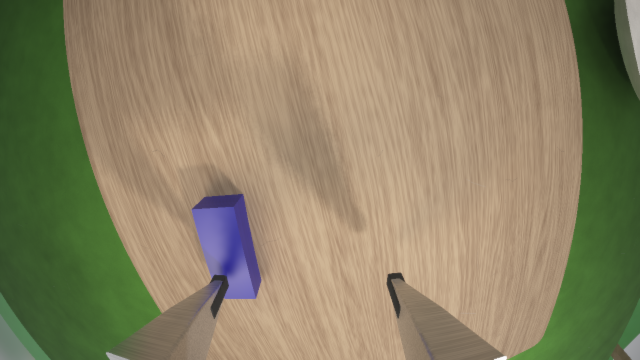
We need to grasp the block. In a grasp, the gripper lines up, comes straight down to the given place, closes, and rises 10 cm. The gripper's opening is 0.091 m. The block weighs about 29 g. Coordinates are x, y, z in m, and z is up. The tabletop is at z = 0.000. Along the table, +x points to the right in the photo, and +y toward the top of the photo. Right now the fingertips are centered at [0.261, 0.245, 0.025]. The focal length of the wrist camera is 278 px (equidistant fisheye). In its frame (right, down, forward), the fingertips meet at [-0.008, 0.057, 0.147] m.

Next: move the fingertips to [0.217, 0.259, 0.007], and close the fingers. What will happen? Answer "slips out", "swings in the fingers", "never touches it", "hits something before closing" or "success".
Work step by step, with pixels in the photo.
Open fingertips: [170, 241] and [308, 244]
Their height above the table: 0.007 m
Way in: clear.
The fingers overlap it by 0.013 m from their tips.
Width at the pads: 0.025 m
Once gripped, the pads press on it head-on.
Weight: about 29 g
Center of mass: [229, 249], 0.002 m horizontally from the middle of where it's gripped
The pads can hold that.
Answer: success
